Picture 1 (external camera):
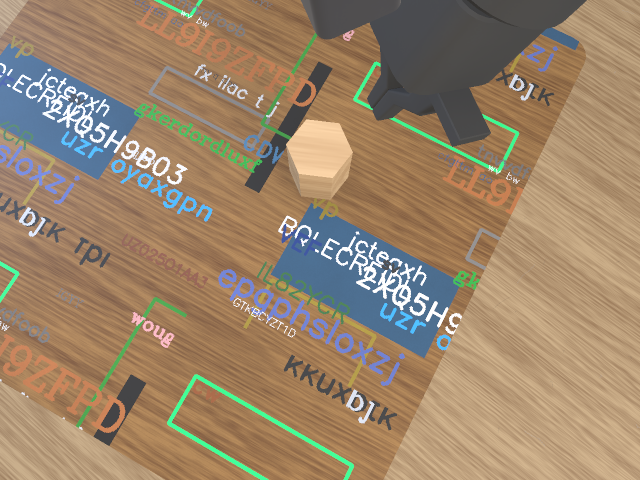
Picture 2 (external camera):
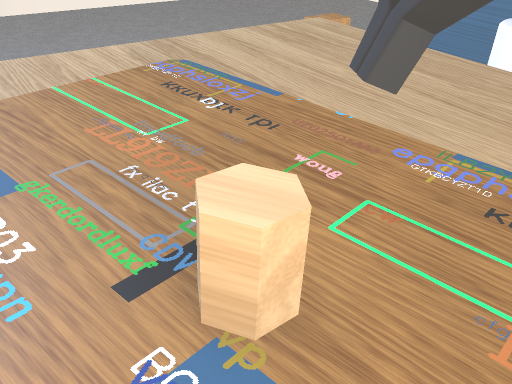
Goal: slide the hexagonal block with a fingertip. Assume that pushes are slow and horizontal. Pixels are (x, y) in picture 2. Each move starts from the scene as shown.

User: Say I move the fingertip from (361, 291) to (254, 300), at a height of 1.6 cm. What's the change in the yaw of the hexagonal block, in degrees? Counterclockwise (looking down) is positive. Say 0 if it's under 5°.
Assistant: -24

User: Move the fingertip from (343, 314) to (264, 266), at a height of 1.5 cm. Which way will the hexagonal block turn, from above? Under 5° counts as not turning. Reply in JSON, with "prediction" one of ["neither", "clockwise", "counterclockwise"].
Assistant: {"prediction": "counterclockwise"}
